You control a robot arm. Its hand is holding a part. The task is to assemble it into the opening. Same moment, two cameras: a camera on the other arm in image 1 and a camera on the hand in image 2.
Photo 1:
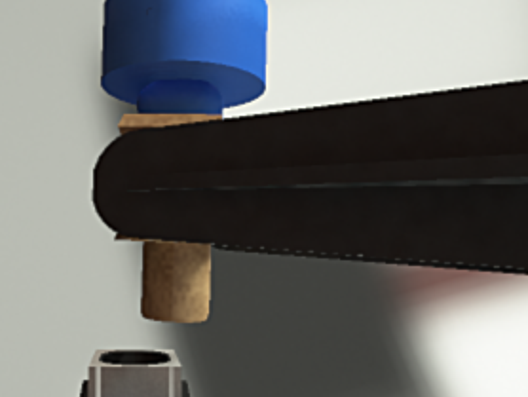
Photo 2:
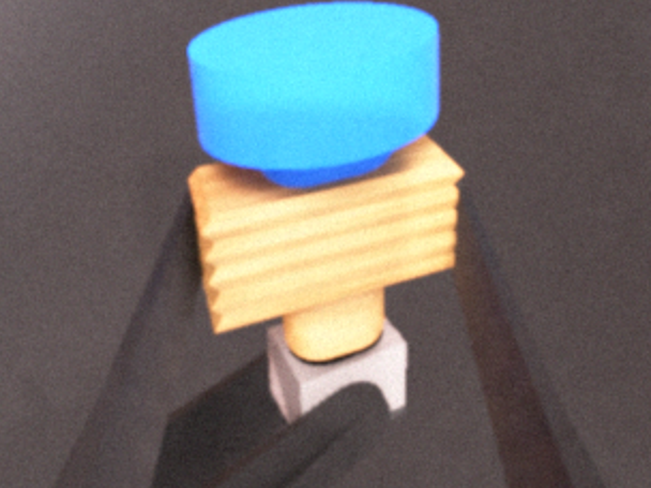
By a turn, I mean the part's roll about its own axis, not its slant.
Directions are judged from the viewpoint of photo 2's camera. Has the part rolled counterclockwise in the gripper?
Yes
